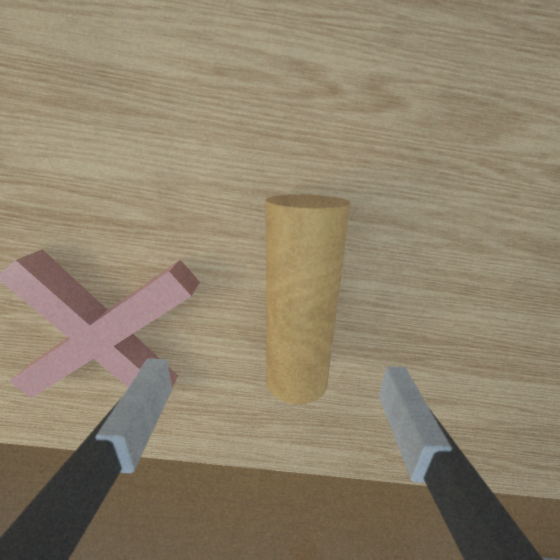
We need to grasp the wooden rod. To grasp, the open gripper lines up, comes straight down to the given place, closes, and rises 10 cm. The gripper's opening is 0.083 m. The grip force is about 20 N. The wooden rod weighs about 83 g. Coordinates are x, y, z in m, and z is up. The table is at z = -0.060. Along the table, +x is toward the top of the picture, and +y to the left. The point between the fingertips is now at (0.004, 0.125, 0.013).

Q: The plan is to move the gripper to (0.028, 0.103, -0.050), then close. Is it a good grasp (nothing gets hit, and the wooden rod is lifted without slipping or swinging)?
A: Yes

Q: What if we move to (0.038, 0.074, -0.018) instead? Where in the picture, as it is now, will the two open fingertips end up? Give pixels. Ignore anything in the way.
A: (299, 264) and (488, 270)

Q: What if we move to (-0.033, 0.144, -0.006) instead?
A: (160, 401) and (322, 407)
